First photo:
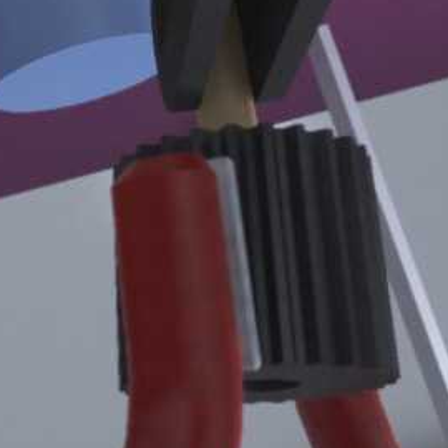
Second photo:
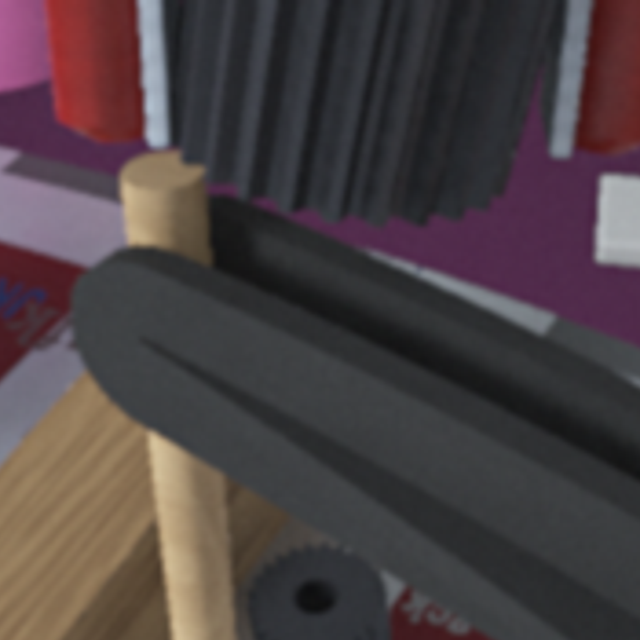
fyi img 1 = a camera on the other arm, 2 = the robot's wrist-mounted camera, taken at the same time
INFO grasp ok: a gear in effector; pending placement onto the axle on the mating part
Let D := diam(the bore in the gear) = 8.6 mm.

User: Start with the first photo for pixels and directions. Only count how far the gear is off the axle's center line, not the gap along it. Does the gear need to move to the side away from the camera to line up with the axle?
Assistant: Yes

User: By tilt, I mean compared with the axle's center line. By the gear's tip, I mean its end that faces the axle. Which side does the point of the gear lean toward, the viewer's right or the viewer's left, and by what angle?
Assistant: The viewer's right, 5°

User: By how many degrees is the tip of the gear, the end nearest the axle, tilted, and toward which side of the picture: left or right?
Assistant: 5° to the right

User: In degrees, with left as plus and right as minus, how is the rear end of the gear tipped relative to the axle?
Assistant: +5°

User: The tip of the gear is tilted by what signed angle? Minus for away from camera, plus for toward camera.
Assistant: -7°
